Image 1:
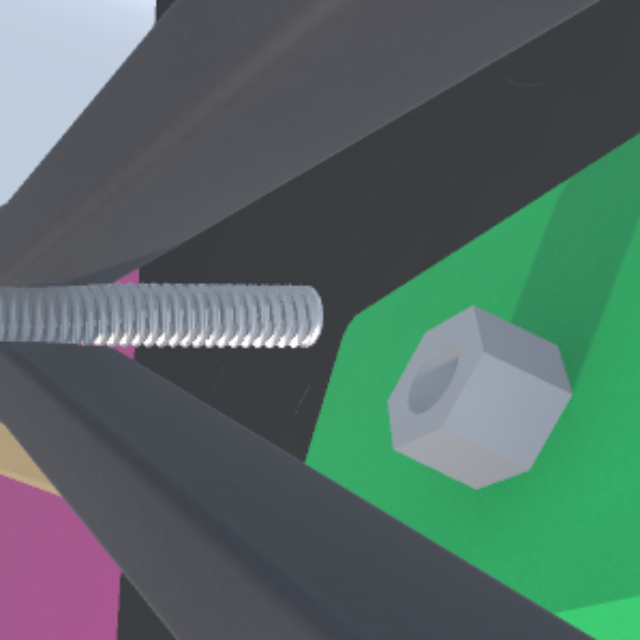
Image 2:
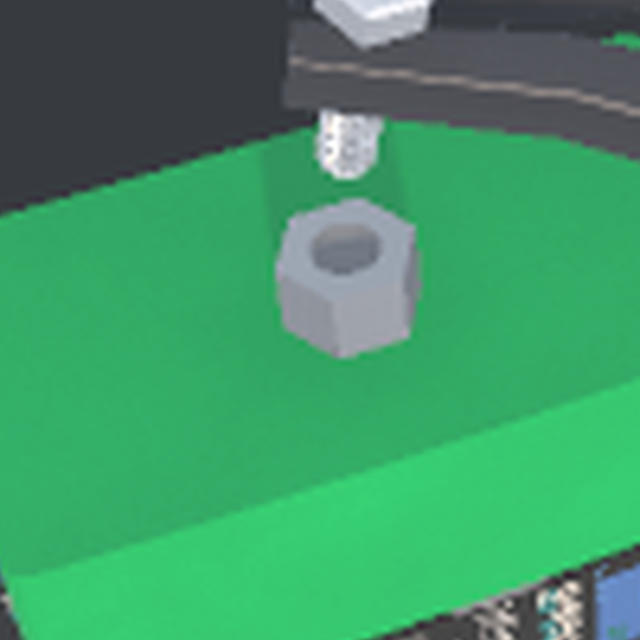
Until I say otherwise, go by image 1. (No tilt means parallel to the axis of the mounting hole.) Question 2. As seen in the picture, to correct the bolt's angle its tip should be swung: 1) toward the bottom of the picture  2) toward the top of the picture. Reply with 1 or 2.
1
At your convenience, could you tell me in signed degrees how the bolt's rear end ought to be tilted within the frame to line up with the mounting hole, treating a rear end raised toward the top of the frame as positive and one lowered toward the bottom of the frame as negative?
+23°
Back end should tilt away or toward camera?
away
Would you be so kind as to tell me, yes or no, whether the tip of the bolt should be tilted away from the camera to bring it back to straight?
No
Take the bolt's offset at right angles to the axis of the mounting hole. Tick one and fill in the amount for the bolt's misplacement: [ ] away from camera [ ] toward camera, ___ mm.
Toward camera, 1.2 mm
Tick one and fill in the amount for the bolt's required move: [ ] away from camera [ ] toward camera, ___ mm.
Away from camera, 1.2 mm
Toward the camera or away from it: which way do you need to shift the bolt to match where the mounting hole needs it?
Away
